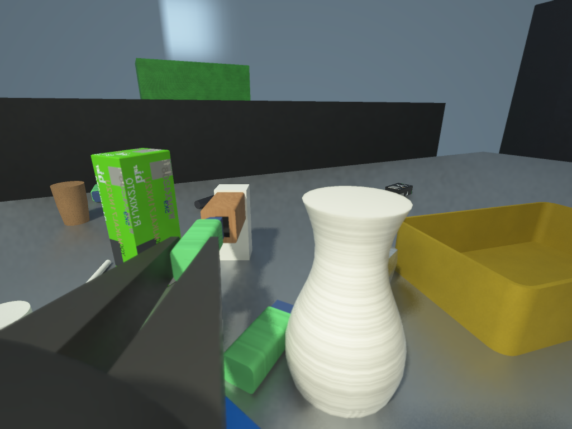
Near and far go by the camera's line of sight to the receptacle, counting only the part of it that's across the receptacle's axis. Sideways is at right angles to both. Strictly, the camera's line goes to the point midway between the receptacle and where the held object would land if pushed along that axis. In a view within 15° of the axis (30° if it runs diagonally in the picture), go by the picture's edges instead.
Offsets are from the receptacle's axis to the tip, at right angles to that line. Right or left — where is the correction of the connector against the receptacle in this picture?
Right
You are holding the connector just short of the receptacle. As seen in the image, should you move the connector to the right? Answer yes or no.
Yes
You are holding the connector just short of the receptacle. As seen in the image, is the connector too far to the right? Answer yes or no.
No
